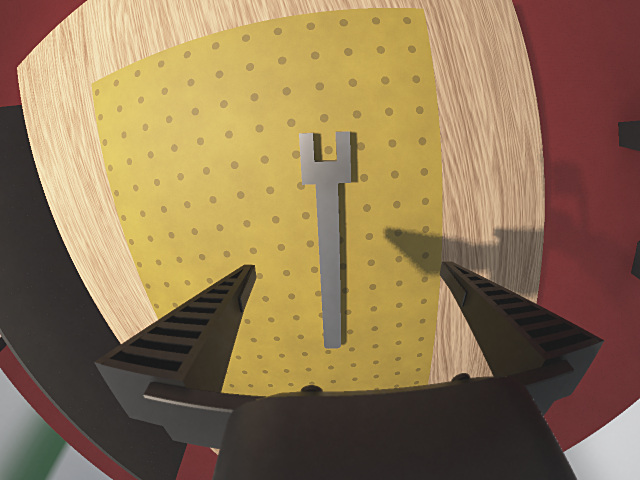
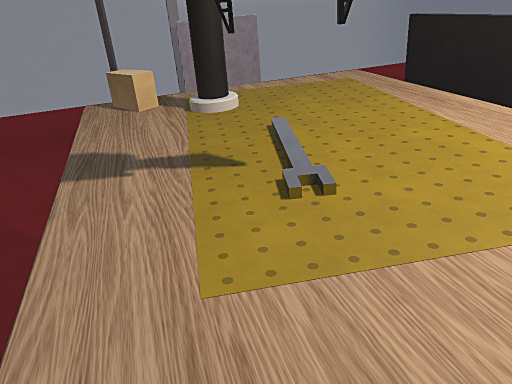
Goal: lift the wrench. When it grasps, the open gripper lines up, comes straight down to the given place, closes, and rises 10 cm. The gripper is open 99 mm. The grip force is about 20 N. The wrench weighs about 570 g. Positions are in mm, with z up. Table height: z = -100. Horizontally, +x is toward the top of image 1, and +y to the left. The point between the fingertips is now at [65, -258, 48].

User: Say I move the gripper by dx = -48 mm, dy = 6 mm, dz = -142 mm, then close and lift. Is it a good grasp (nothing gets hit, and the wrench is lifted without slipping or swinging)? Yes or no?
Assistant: Yes

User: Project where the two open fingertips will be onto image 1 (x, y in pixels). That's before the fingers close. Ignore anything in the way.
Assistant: [282, 246] and [378, 245]

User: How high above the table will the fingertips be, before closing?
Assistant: 6 mm

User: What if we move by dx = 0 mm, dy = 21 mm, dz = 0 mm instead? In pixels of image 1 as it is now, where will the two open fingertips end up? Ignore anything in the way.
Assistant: [218, 270] and [404, 269]

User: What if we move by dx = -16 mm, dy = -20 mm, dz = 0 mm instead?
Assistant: [295, 297] and [466, 291]

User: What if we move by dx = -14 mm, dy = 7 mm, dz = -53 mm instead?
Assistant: [262, 252] and [402, 251]

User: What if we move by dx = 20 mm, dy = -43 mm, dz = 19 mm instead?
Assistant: [340, 251] and [529, 247]

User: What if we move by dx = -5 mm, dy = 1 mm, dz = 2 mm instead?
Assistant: [254, 282] and [438, 278]

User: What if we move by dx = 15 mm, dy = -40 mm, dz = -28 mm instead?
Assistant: [330, 225] and [482, 225]

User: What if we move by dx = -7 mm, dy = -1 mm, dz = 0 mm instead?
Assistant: [259, 282] and [440, 278]

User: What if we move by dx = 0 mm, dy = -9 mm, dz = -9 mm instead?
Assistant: [275, 263] and [449, 260]
